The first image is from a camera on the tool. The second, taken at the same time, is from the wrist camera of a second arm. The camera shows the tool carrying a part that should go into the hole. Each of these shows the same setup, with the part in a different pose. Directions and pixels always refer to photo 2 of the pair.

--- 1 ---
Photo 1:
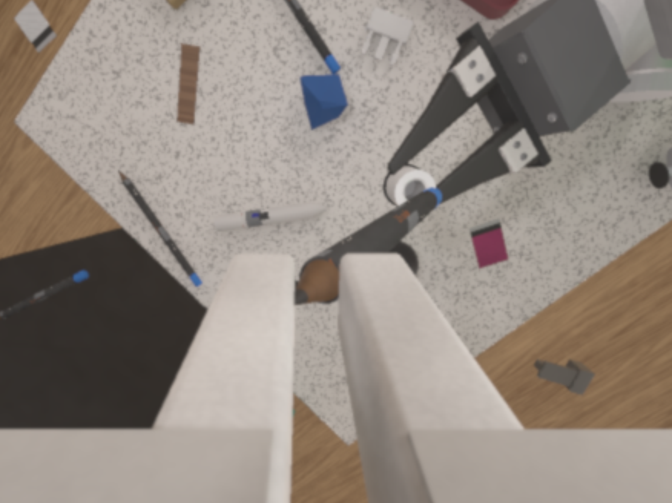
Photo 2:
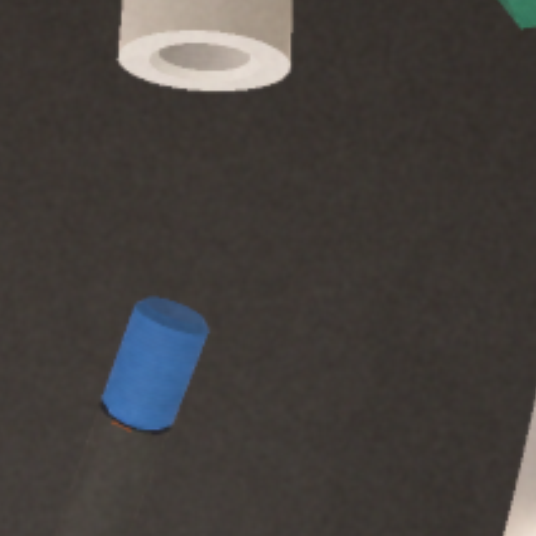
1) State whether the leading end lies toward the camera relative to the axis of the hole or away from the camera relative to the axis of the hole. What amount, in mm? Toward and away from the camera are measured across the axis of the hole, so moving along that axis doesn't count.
Toward, 0.3 mm
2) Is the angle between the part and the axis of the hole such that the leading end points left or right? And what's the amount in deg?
Right, 16°
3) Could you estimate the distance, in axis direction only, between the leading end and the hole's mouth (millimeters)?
31.3 mm

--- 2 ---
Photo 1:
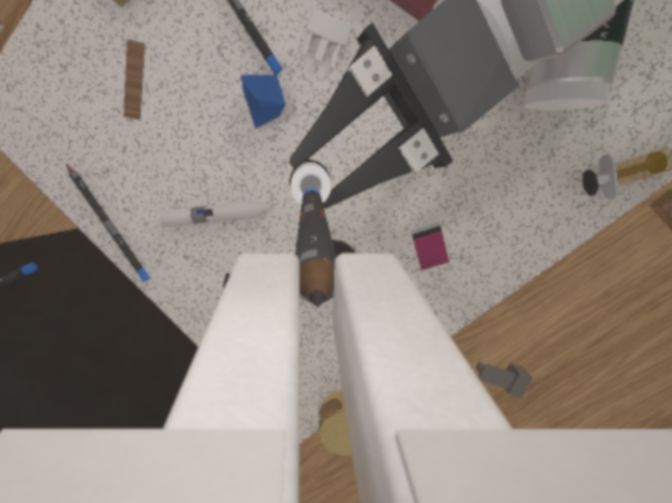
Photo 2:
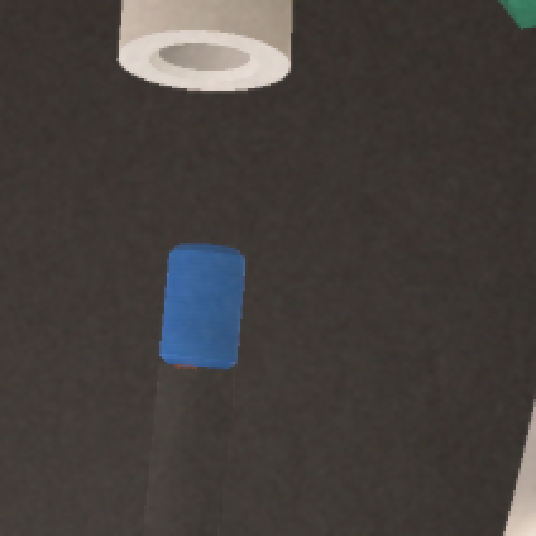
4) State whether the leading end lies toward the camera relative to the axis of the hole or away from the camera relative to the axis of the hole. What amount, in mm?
Away, 1.7 mm
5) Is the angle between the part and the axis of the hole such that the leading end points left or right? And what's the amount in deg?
Right, 2°
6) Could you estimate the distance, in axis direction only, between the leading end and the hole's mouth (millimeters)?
23.4 mm

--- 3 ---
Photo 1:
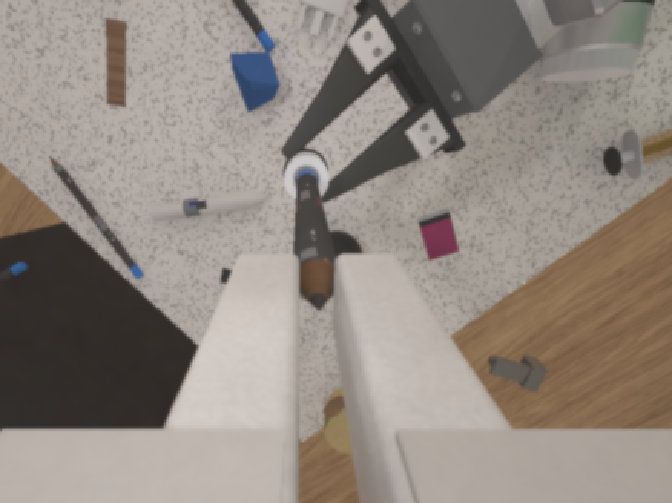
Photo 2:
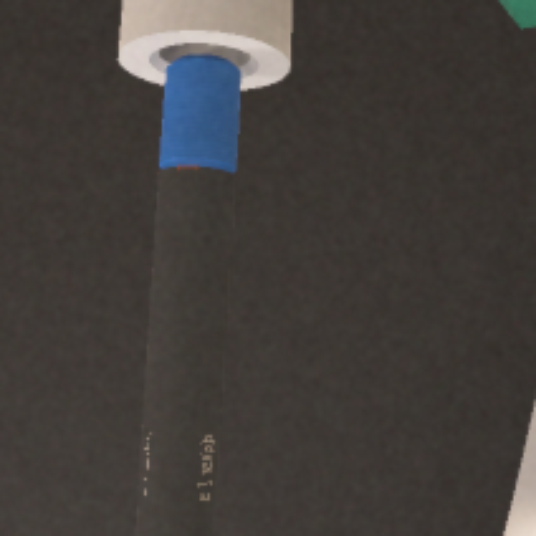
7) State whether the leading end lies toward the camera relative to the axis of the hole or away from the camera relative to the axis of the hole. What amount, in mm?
0.0 mm
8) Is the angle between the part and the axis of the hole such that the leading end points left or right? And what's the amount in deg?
0°
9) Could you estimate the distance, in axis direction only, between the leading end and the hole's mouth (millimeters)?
0.1 mm

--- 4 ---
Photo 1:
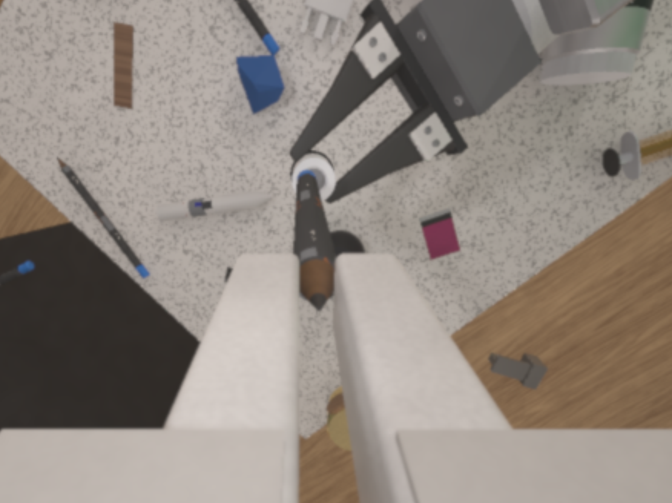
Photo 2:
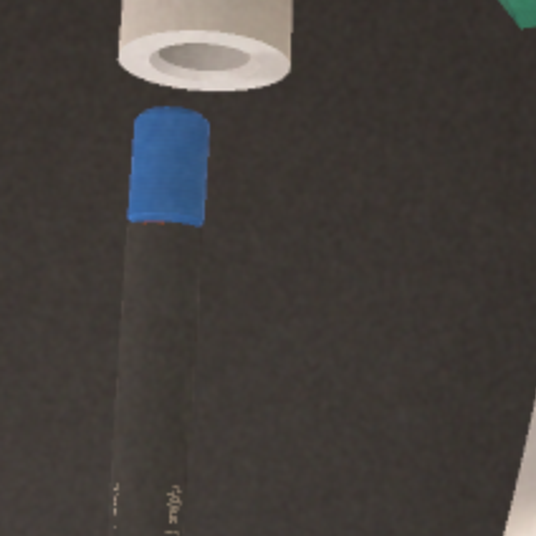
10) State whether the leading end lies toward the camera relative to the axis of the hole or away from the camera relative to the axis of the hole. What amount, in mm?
Away, 1.9 mm
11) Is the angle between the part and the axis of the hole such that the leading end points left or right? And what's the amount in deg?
0°
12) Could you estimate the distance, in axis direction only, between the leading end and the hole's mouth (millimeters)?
6.6 mm

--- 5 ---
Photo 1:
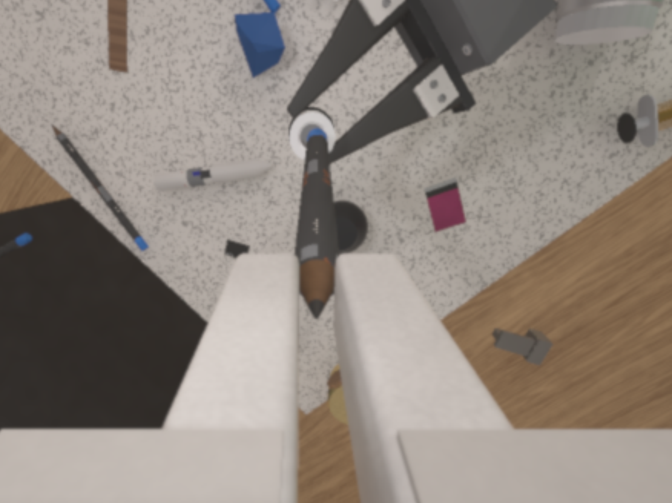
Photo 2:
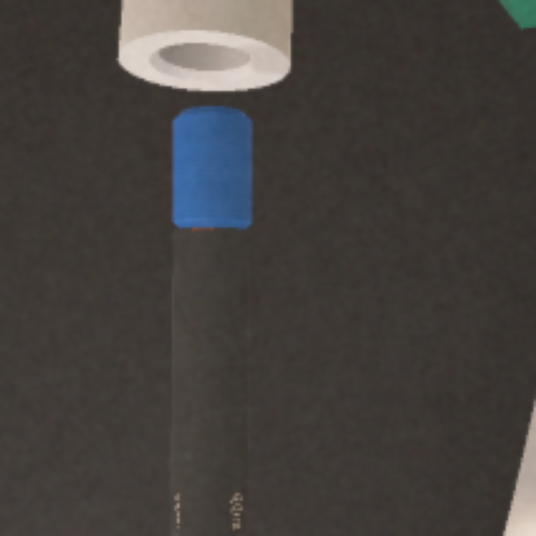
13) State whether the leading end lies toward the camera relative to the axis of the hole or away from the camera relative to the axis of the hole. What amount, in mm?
Toward, 1.7 mm
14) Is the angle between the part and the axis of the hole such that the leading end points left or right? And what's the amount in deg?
Left, 3°
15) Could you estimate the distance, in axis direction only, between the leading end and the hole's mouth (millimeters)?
7.1 mm

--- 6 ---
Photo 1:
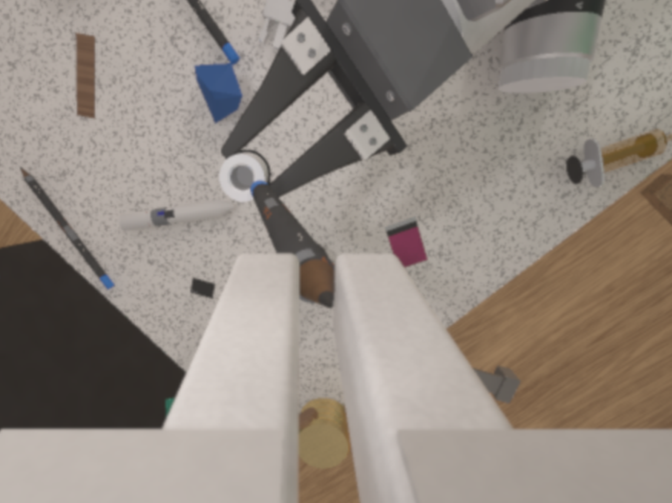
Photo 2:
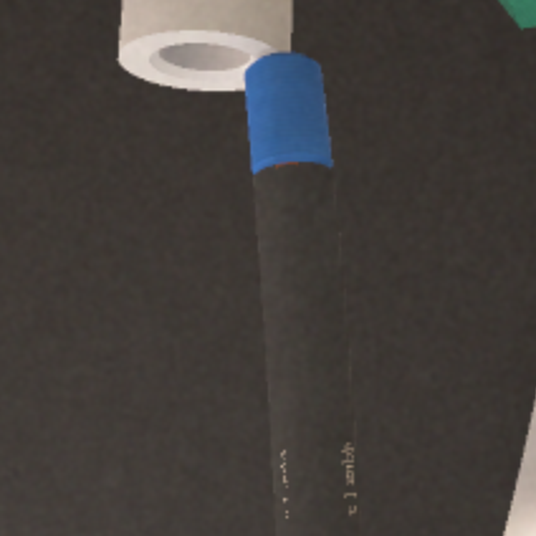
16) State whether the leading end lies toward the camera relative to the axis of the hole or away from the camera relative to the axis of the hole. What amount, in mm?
Toward, 2.8 mm
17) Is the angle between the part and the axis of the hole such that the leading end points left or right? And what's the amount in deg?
Left, 7°
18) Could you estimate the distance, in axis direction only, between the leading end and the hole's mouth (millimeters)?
0.8 mm
